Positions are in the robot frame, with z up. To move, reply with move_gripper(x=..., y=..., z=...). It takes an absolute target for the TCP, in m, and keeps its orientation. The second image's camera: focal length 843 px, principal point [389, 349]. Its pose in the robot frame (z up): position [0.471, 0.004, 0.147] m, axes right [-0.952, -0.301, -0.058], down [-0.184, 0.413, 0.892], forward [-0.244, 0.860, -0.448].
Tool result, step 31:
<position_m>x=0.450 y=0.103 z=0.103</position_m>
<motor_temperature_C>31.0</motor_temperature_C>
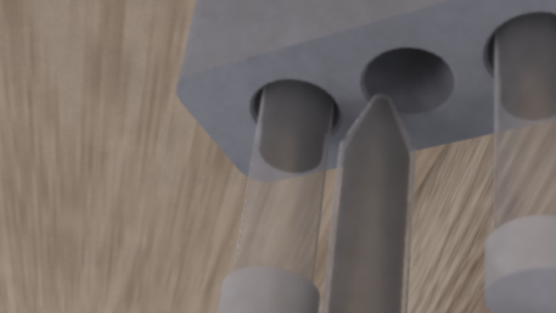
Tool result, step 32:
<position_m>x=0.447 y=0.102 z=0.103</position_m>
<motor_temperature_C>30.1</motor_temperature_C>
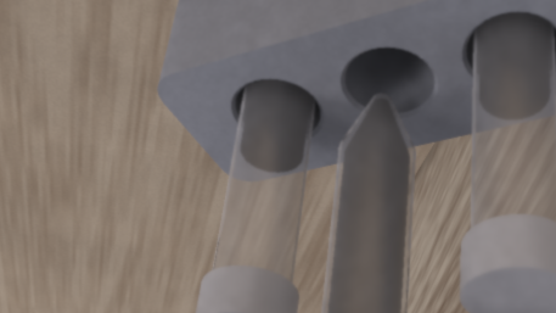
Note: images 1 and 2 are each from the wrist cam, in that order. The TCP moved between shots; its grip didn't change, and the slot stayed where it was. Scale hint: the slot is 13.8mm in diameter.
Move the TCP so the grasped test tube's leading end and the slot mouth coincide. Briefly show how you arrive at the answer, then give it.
Now at x=0.447 y=0.102 z=0.103
Move by x=0.000 y=-0.003 z=0.000
x: 0.447 + 0.000 = 0.447
y: 0.102 - 0.003 = 0.099
z: 0.103 + 0.000 = 0.103
So: move_gripper(x=0.447, y=0.099, z=0.103)

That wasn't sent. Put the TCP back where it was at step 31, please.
move_gripper(x=0.450, y=0.103, z=0.103)
